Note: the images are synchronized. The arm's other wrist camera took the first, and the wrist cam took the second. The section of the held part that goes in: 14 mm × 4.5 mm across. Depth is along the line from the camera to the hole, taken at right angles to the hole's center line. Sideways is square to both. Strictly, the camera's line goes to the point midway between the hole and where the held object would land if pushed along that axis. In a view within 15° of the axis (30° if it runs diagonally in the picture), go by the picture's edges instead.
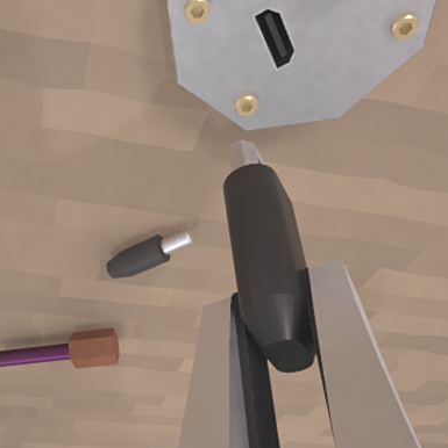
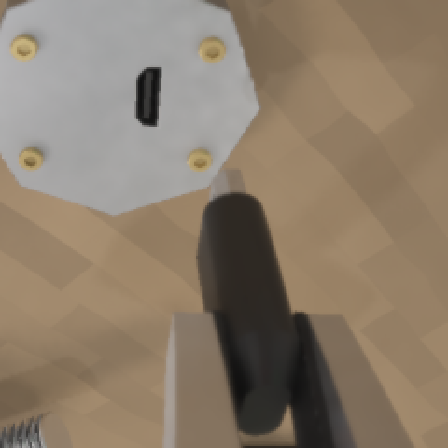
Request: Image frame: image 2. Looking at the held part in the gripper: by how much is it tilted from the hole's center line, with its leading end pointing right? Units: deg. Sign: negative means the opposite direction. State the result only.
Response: 0
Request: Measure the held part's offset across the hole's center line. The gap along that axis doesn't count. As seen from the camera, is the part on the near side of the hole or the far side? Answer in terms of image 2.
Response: far
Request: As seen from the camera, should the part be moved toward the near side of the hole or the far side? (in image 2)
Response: near
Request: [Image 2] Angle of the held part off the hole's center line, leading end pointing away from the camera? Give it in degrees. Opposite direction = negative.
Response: 0
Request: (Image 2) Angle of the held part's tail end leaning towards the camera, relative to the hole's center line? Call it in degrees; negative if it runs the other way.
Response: 0
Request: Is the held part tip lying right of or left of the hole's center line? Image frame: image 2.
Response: Right
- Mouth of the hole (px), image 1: (276, 37)
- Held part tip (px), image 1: (252, 164)
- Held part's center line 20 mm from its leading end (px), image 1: (266, 240)
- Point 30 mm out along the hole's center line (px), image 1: (299, 124)
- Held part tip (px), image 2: (221, 201)
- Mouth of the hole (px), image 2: (147, 97)
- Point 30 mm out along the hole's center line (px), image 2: (158, 179)
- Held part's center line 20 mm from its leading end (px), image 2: (239, 282)
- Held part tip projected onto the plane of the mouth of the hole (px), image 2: (197, 100)
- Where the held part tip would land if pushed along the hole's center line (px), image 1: (232, 59)
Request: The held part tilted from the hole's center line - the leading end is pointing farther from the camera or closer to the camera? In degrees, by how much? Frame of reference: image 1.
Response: 0°
